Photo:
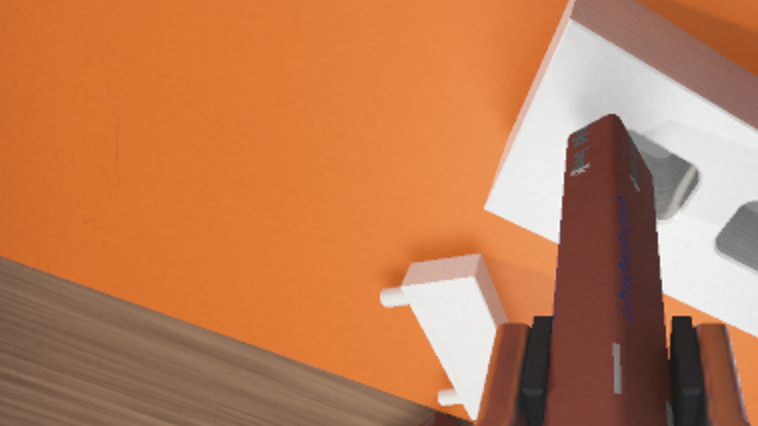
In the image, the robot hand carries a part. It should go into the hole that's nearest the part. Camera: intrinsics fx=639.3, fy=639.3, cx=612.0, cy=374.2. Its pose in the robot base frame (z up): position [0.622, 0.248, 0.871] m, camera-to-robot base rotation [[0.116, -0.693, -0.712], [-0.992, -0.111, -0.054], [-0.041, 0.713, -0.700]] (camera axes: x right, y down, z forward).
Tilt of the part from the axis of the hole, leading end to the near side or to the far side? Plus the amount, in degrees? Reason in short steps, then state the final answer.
If it were straight, the part would be seen about 27° from end-on
It's seen about 30° from end-on
Its tail end leans 30 - 27 = 3° to the far side, so its leading end points to the near side
=> 3° to the near side
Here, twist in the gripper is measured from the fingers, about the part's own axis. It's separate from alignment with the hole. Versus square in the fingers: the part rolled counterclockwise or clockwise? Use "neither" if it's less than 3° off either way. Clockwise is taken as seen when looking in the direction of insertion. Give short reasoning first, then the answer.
Across its leading end, its midline runs from [586, 172] to [636, 147]
Square in the fingers, that would run from [582, 160] to [639, 160]
So it's rolled about 29° counterclockwise
=> Counterclockwise
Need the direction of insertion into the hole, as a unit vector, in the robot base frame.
[0.00, 0.00, -1.00]
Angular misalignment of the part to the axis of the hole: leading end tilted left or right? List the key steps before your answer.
Leading end at [611, 160]
50 mm back along its center line: [612, 373]
If it were straight, that would be at [593, 358]
The difference has a component of 19.4 px right
At about 8.2 px/mm, that's 19.4 / 8.2 = 2.4 mm
Its tail end leans asin(2.4 / 50) = 3° that way, so its leading end points left
=> Left
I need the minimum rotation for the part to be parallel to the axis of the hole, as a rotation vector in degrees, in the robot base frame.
[-3, 3, 0]
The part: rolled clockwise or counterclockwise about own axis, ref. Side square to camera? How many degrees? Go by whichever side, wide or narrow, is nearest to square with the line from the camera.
28° counterclockwise
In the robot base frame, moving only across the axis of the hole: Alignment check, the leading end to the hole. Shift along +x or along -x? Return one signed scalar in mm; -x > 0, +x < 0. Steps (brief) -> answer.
Move right ≈ 6.4 mm, along [0.09, -1.00, 0.00]
Move to the far side ≈ 6.0 mm, along [-1.00, -0.09, 0.00]
x: 6.4 × 0.09 + 6.0 × -1.0 = -5.4 mm
=> 5.4
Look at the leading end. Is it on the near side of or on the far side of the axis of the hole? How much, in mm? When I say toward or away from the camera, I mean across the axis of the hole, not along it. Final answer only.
6.0 mm to the near side
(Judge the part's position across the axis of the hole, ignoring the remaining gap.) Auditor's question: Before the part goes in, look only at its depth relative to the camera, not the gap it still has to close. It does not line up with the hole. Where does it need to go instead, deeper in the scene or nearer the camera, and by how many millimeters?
Deeper in the scene, 6.0 mm
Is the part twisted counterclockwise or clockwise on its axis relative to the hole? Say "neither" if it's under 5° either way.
Clockwise
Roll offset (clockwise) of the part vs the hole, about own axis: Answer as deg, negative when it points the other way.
33
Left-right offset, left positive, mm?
6.4 mm
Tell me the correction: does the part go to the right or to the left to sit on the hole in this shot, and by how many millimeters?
To the right, 6.4 millimeters
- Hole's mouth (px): [645, 179]
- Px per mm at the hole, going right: 5.3
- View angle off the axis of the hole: 28°
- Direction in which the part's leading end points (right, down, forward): [0.00, -0.75, 0.66]
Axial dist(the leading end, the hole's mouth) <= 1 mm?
No
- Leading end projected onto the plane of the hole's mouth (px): [612, 147]
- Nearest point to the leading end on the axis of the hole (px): [645, 192]
